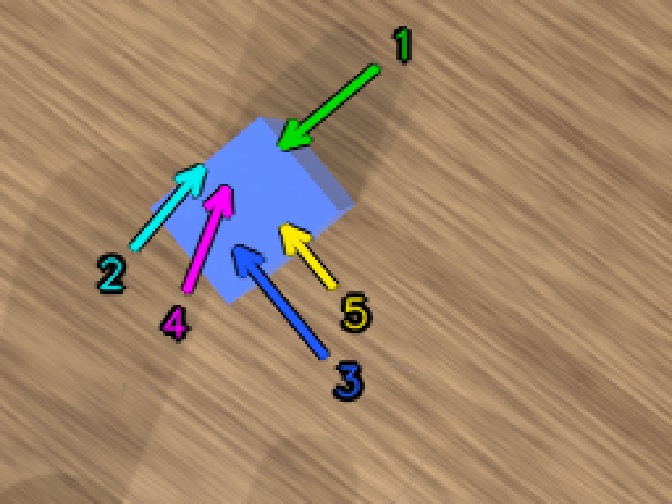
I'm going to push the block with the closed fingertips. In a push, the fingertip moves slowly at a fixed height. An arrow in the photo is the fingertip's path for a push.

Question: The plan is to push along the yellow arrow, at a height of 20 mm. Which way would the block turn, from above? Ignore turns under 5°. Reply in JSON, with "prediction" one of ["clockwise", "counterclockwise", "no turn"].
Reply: {"prediction": "no turn"}
